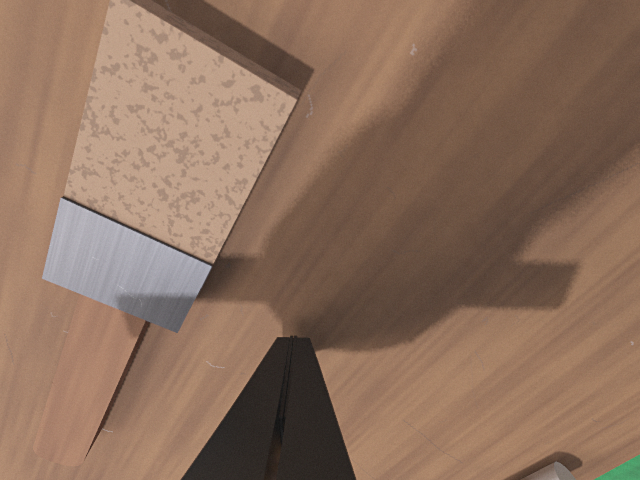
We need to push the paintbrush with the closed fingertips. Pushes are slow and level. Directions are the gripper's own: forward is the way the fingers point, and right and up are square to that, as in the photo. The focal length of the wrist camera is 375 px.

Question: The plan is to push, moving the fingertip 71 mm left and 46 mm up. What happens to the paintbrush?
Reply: It slides, and turns counterclockwise by about 35° (seen from above).

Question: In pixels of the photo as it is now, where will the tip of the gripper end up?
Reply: (18, 216)

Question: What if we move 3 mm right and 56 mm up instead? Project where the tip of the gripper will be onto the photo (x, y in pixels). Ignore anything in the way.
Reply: (301, 184)
